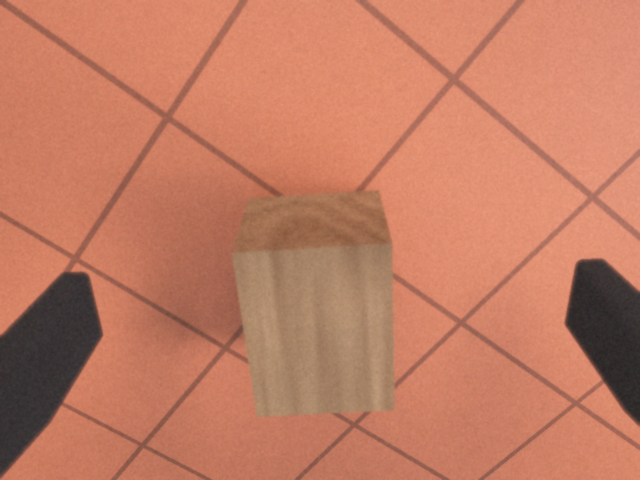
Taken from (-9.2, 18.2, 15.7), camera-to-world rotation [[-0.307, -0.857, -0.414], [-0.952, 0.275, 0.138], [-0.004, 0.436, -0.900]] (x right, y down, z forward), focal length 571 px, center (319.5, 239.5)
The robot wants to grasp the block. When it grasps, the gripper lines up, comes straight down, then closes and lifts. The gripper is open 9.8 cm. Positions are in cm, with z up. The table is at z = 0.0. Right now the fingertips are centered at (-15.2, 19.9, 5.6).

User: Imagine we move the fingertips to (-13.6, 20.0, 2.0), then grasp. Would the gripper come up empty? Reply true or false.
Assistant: true
